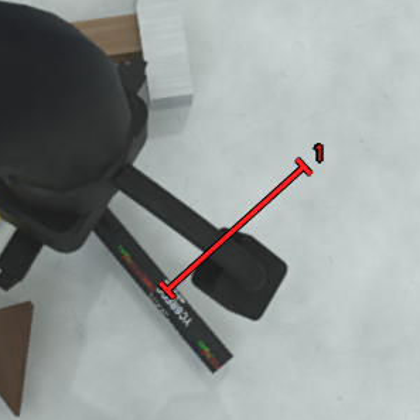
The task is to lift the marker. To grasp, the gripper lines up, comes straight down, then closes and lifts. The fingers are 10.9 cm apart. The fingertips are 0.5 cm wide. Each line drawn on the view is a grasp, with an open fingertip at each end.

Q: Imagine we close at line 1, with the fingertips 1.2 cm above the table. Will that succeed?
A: No
